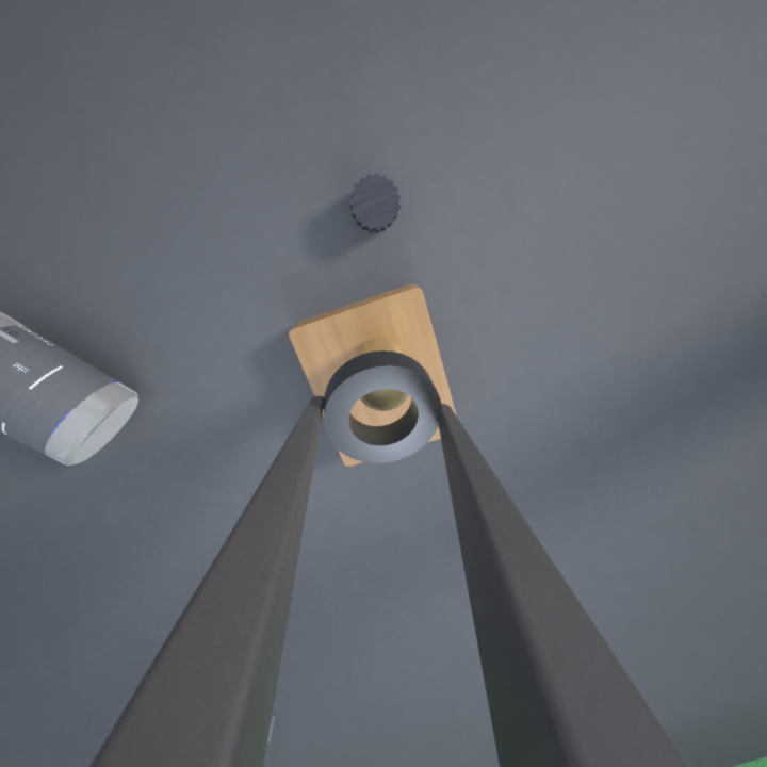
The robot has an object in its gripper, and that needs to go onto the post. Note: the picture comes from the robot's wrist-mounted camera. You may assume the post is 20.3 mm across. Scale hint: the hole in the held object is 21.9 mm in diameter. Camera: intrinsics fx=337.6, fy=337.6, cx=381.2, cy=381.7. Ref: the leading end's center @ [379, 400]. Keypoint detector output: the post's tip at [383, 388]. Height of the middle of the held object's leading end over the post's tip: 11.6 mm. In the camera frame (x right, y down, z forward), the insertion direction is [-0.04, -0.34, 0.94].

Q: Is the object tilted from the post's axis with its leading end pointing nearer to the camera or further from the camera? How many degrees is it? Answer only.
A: 11° nearer

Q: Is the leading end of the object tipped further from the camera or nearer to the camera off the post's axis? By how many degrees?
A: 11° nearer

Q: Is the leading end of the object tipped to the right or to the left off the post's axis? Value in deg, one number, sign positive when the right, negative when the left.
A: -4

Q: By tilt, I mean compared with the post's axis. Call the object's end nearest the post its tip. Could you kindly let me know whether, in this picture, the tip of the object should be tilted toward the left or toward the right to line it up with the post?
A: The tip should be tilted toward the right.

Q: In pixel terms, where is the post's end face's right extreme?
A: [405, 385]

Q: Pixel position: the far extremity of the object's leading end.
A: [384, 441]

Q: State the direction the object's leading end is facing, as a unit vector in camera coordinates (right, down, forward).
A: [-0.14, -0.50, 0.85]

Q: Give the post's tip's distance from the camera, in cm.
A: 12.5 cm

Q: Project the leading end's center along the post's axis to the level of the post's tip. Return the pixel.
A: [378, 387]
